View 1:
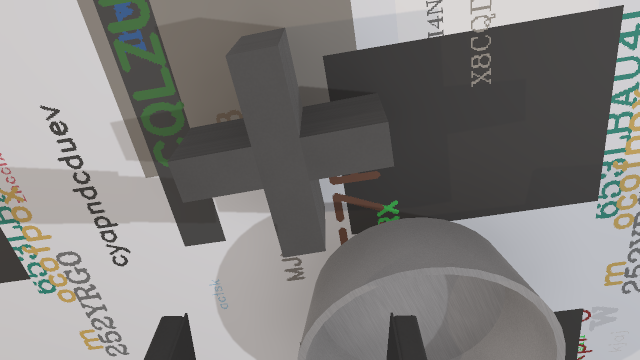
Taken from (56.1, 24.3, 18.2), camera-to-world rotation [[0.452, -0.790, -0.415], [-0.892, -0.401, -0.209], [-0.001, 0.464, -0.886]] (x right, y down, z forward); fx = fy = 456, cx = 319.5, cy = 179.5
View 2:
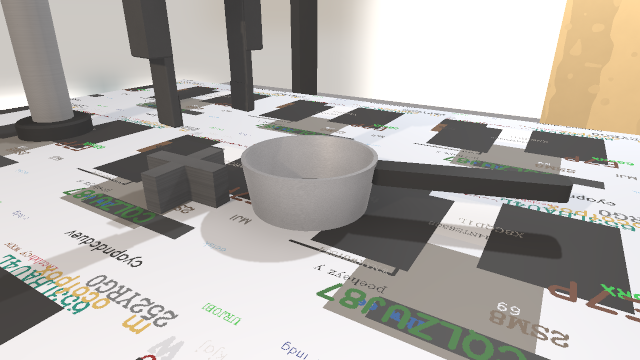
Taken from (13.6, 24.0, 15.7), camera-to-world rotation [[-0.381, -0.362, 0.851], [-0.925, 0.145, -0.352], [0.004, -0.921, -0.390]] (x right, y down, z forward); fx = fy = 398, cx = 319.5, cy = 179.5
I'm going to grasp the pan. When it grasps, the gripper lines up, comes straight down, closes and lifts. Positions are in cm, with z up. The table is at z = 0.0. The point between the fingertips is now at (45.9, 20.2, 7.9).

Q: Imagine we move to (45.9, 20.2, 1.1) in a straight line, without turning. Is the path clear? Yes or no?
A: No
